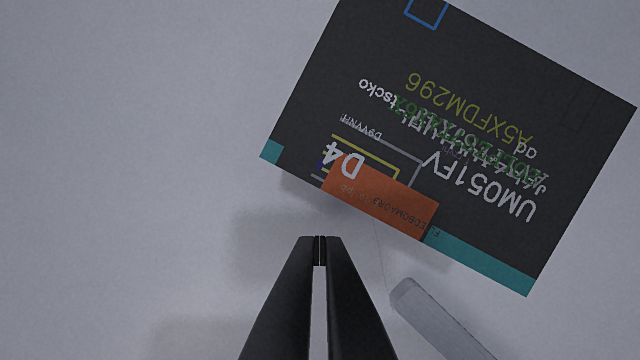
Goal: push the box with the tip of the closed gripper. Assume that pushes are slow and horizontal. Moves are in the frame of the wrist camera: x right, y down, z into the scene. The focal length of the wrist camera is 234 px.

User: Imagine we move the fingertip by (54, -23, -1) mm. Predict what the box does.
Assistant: It slides, and turns counterclockwise by about 30° (seen from above).

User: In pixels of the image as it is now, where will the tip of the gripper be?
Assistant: (446, 186)

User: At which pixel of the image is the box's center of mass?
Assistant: (413, 141)

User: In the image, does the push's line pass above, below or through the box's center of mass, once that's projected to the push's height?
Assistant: Below it

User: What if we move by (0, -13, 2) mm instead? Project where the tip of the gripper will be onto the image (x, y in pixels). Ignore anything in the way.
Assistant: (319, 209)

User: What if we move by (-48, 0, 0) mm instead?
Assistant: (210, 239)

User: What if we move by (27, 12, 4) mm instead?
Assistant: (380, 264)
